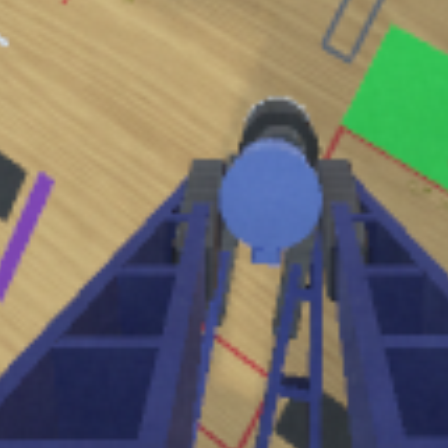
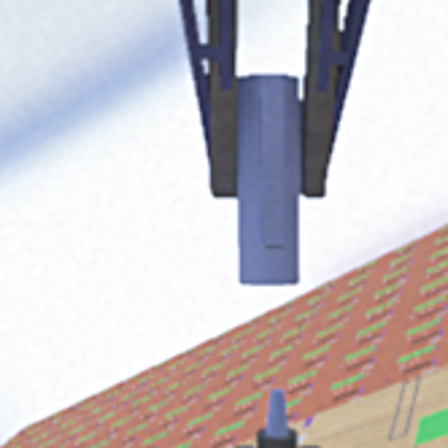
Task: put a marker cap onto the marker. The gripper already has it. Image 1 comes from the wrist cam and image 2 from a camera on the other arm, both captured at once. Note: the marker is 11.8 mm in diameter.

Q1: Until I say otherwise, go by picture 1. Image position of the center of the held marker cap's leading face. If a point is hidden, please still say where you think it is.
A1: (271, 179)
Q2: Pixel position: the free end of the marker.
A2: (280, 163)
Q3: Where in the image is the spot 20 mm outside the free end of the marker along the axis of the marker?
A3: (281, 175)
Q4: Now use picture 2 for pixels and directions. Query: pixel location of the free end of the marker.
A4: (277, 391)
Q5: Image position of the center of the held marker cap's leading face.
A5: (269, 284)
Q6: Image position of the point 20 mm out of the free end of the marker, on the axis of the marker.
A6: (277, 309)
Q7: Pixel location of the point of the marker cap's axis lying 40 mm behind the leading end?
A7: (267, 90)
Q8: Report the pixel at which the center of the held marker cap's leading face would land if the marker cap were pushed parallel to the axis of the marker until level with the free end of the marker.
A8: (269, 391)
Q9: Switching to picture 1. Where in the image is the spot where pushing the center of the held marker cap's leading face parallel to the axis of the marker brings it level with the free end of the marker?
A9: (271, 163)
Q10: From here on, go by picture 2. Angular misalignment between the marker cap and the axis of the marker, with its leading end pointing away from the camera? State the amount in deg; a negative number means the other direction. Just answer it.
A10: -3
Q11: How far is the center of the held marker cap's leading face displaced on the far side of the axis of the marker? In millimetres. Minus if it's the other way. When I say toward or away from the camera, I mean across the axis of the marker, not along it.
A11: -0.4
